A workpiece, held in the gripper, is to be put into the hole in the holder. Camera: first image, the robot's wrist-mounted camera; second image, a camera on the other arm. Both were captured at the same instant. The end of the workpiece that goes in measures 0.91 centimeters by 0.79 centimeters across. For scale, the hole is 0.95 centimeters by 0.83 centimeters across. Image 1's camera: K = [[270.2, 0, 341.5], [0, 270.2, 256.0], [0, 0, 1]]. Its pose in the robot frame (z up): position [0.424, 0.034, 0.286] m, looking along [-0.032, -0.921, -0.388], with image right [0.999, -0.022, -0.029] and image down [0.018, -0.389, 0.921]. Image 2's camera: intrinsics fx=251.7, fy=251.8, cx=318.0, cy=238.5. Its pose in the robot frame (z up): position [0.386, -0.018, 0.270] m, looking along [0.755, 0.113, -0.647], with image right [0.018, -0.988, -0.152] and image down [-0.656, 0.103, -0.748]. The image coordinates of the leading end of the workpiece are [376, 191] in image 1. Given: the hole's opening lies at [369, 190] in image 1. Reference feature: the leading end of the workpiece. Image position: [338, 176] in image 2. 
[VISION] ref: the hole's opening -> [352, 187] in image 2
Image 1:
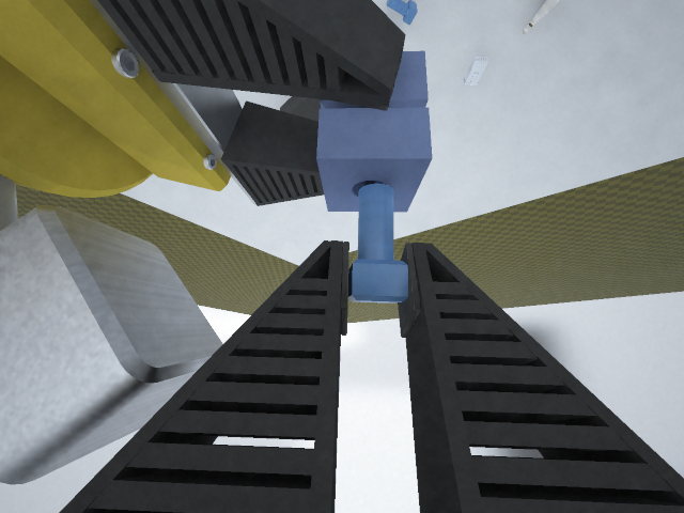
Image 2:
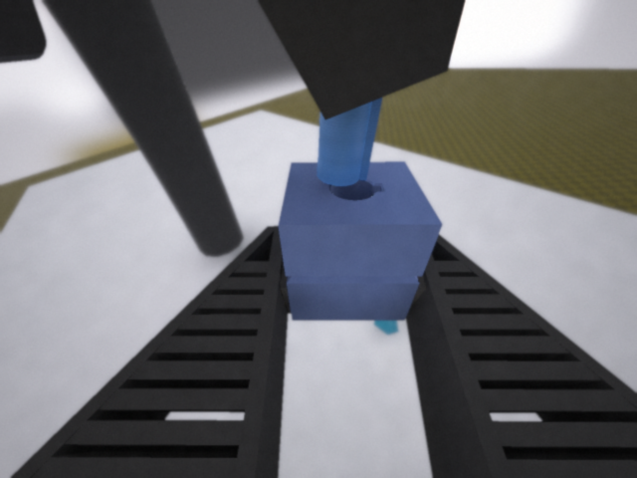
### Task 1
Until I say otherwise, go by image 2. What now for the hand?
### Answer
Tilt the workpiece's tail end 4° to the left, pivoting on its tip. Turn it 6° anticlockwise, as seen from its tail end. Shift the workpiece 0.29 cm to the right and 0.09 cm toward the viewer. Then guide it straight in.
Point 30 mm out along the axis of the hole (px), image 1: [370, 318]
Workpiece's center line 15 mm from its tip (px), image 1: [375, 255]
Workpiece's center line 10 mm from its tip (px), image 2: [344, 118]
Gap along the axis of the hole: 0.17 cm
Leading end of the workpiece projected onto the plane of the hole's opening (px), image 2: [337, 184]
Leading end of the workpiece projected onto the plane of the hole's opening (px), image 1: [375, 184]
